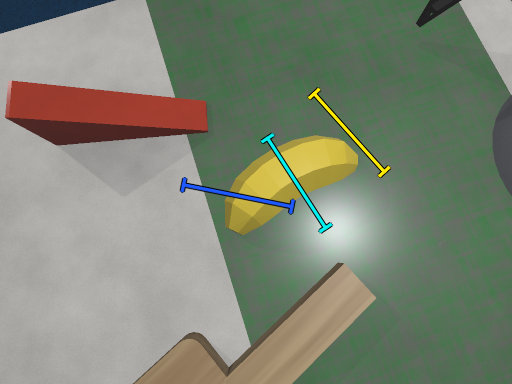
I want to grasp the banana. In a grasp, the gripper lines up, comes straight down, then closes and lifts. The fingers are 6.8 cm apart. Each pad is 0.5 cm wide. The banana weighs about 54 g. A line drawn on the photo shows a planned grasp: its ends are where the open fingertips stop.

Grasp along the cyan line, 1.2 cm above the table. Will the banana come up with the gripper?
Yes
